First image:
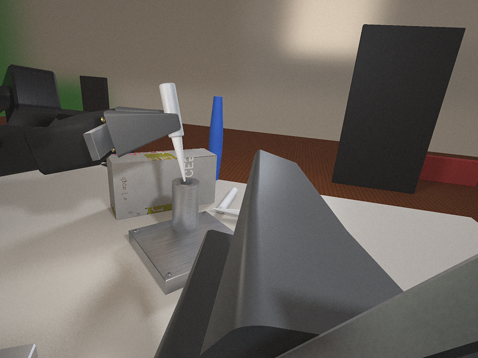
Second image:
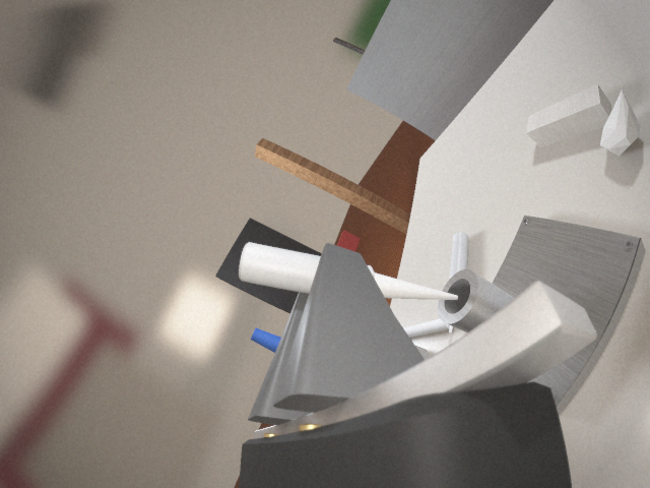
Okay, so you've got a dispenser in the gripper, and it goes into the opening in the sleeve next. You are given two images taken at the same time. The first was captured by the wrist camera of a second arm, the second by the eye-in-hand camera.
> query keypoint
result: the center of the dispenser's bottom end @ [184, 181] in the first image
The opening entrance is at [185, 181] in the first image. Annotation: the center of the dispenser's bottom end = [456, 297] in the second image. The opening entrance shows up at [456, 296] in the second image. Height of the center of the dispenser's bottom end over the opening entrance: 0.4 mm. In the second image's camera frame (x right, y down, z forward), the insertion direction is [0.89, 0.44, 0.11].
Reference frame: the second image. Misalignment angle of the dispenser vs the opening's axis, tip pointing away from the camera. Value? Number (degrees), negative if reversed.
3
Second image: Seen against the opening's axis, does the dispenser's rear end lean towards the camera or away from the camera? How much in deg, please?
Towards, 3°
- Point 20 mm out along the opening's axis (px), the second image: [426, 279]
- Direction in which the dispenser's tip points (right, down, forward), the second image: [0.97, 0.19, 0.14]
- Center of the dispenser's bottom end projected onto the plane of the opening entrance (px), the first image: [184, 181]
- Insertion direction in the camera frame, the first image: [-0.08, 0.94, 0.33]
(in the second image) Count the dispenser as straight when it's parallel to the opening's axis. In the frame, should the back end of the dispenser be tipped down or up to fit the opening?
up
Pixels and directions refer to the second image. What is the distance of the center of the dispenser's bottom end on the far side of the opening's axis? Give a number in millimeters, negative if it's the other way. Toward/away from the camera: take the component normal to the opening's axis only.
-0.9
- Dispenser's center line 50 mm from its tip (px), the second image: [359, 282]
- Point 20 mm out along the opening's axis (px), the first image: [186, 163]
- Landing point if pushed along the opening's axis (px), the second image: [457, 297]
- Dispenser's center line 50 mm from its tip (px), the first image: [175, 132]
